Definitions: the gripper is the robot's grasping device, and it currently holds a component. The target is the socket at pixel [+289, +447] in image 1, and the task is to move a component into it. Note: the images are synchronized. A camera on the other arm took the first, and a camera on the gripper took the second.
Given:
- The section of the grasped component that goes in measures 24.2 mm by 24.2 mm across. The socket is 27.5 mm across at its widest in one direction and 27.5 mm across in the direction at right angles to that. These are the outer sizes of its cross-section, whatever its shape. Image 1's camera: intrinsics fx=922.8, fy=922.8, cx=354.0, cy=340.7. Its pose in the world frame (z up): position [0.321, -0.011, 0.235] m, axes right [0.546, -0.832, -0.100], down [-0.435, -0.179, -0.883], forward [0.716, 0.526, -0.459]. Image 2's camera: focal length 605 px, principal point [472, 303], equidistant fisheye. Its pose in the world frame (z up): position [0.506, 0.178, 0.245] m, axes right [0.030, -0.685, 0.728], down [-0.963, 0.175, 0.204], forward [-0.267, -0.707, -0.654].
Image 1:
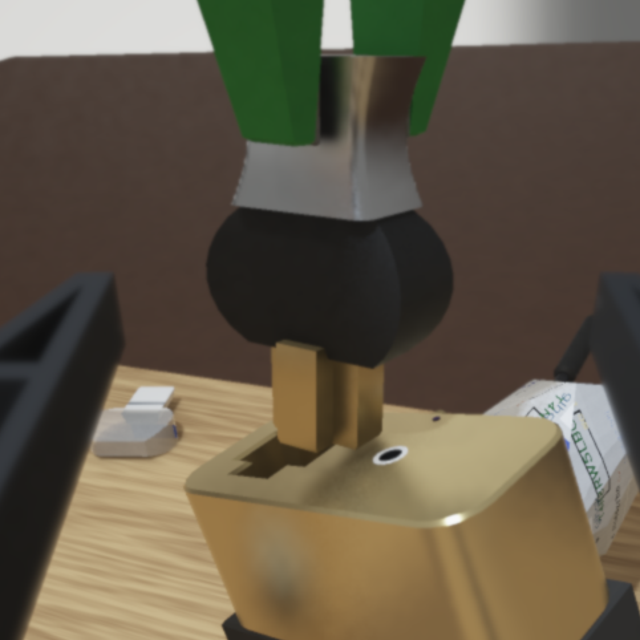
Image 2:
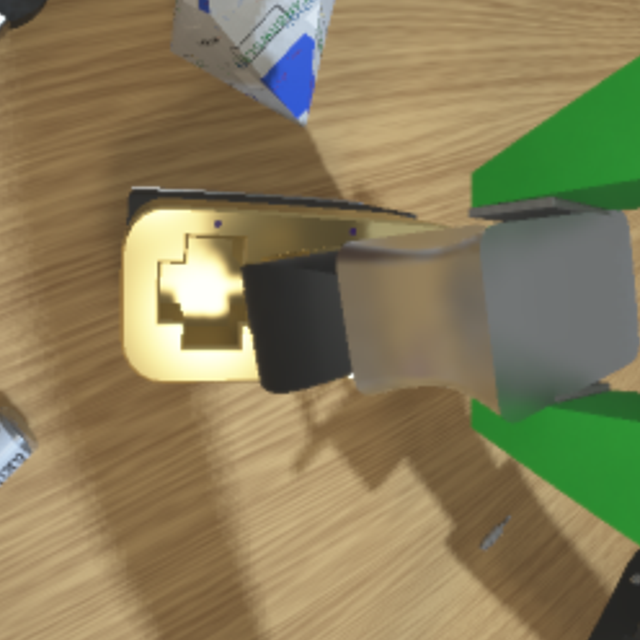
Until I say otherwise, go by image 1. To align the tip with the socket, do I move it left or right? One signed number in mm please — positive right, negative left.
-10.2
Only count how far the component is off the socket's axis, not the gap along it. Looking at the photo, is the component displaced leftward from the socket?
No
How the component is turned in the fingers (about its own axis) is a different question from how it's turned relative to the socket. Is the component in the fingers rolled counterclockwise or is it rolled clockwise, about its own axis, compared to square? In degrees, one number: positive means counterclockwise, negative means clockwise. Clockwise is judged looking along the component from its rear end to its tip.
10.2
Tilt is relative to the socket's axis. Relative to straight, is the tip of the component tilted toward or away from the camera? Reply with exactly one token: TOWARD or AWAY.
AWAY
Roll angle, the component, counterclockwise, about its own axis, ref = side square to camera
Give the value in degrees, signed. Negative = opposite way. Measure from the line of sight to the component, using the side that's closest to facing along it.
-35.0
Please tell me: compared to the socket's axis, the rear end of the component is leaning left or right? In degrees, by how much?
18.3° right
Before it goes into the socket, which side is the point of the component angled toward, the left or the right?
It's angled toward the left.
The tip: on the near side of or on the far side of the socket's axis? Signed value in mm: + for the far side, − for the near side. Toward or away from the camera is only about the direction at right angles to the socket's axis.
-14.8
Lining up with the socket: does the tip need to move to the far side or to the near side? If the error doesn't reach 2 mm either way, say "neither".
far side
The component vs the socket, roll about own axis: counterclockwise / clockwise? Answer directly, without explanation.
counterclockwise
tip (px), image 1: [327, 431]
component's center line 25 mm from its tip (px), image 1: [327, 331]
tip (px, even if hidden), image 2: [286, 302]
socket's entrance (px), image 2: [213, 294]
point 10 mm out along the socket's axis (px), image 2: [218, 302]
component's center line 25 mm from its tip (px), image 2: [340, 302]
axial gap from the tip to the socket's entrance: 5.7 mm
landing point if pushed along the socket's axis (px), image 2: [281, 297]
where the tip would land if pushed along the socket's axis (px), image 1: [334, 452]
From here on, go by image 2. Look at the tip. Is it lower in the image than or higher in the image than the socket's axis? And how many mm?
3.1 mm lower
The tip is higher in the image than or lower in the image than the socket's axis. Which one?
lower
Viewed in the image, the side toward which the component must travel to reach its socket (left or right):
Left
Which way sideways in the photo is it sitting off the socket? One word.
right
